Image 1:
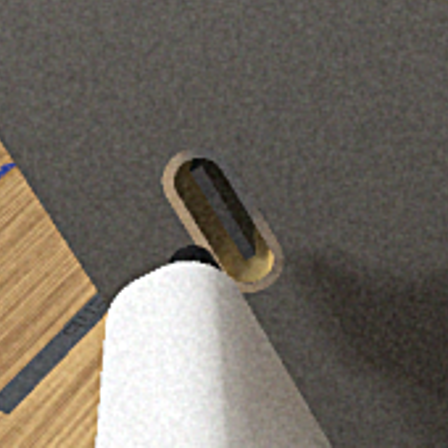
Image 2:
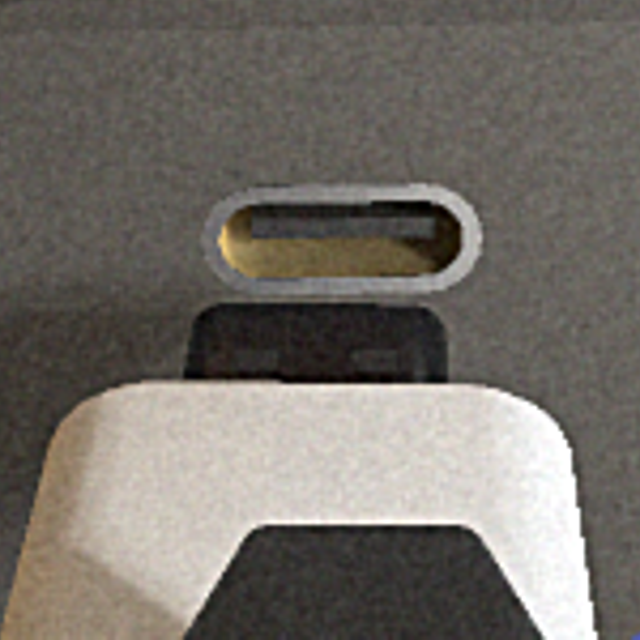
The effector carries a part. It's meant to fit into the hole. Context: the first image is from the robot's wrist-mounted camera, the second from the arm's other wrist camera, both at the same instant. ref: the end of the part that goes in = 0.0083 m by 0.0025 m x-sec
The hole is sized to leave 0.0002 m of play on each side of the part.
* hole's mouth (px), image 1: (223, 220)
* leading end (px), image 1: (218, 307)
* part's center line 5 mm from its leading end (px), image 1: (222, 366)
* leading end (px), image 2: (318, 333)
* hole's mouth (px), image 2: (341, 239)
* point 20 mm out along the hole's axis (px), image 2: (331, 629)
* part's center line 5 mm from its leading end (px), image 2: (312, 431)
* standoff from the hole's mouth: 7 mm
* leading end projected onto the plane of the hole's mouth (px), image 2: (323, 219)
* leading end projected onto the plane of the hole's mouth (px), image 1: (217, 235)
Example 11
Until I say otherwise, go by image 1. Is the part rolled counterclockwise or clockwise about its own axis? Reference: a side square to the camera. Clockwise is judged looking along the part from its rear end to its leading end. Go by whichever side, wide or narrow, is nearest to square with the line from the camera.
counterclockwise
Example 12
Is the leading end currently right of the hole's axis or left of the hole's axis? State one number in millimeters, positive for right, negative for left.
0
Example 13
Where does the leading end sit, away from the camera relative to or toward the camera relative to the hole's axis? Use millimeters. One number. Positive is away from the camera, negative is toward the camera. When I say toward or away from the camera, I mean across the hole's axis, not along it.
+1
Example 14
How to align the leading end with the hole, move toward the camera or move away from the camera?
toward
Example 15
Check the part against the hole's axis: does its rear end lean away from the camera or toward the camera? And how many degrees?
0 deg
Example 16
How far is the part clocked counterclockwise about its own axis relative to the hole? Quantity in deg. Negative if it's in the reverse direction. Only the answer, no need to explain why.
-1
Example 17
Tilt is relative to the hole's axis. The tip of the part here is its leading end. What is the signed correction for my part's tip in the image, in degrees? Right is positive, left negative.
2°
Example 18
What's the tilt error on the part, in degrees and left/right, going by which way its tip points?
2° left
